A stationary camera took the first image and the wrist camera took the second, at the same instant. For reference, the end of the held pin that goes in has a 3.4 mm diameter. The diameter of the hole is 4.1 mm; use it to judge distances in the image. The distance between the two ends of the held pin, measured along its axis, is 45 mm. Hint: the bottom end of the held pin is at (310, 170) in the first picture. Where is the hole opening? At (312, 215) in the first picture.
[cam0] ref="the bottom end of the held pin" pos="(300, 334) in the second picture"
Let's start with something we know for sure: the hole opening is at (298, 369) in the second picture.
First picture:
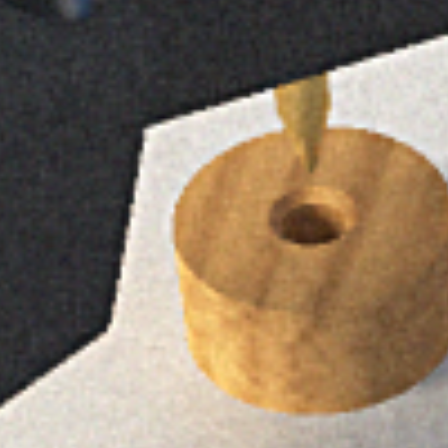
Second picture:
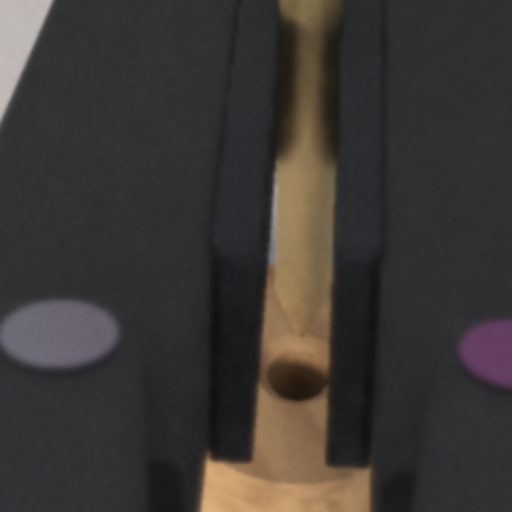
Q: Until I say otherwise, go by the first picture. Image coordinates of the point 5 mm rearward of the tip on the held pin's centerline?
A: (303, 107)

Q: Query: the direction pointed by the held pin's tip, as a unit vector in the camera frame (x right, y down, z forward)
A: [0.05, 0.75, 0.66]

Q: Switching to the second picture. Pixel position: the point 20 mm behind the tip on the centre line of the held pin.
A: (307, 131)

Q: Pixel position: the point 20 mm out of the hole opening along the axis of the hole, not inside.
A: (306, 175)

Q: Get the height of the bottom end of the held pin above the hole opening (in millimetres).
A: 4

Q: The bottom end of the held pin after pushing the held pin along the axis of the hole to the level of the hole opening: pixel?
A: (299, 367)

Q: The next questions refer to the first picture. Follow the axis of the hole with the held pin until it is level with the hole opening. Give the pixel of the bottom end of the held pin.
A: (314, 215)

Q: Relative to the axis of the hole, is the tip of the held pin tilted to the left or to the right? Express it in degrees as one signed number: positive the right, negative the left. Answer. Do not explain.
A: 0

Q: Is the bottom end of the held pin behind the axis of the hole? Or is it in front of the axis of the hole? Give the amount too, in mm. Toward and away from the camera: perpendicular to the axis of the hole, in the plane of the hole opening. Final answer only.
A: 0 mm

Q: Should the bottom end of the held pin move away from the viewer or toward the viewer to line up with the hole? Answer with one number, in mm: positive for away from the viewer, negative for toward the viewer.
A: 0
